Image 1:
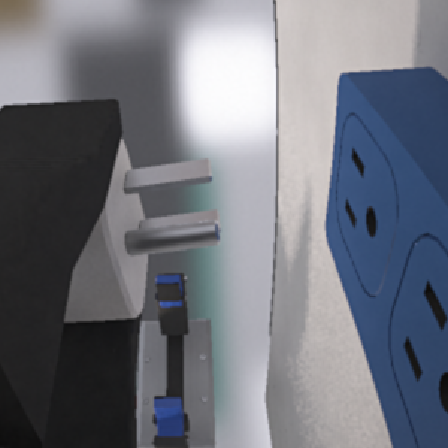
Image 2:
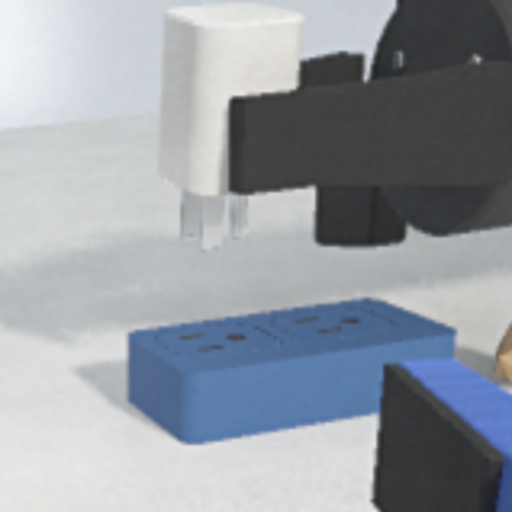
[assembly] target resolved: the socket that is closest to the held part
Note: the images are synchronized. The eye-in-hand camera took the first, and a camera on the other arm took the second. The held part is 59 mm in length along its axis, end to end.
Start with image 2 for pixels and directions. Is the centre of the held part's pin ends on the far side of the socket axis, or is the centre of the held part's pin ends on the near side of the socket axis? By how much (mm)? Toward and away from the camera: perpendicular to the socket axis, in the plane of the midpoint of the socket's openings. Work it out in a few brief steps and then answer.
Image 2: tip at (217, 240), socket at (217, 339)
Image 1: tip at (217, 212), socket at (362, 203)
Let g be the gap along the axis, d the offset away from image 2's camera, and s the offset to the right in image 2
s ≈ -0.7 mm
In image 2 it looks 27.7 mm out along the axis: 0.96 g + 0.29 d = 27.7
In image 1 it looks 27.0 mm out along the axis: 0.95 g - 0.29 d - 0.14 s = 27.0
Solving: g = 28.6 mm, d = 0.9 mm
So: 0.9 mm to the far side
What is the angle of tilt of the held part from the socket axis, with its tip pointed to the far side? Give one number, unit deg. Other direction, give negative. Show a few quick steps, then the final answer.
If it were straight, the held part would be seen about 78° from end-on
It's seen about 72° from end-on
Its back end leans 78 - 72 = 6° to the near side, so its tip points to the far side
So: 6
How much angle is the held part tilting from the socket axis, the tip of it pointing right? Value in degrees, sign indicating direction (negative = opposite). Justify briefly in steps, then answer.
Tip at (217, 240)
50 mm back along its center line: (229, 49)
If it were straight, that would be at (221, 47)
The difference has a component of 8.3 px right
At about 3.92 px/mm, that's 8.3 / 3.92 = 2.1 mm
Its back end leans asin(2.1 / 50) = 2° that way, so its tip points left
So: -2
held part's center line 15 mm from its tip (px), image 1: (139, 222)
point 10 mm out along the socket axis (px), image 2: (217, 306)
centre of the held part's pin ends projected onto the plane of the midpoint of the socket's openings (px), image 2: (214, 339)
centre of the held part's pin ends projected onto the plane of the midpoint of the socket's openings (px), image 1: (362, 198)
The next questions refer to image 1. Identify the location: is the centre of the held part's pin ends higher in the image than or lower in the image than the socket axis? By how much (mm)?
1.0 mm higher
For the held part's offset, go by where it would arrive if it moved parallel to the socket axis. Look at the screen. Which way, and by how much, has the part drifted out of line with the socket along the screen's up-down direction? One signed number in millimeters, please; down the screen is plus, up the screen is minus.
-1.0 mm
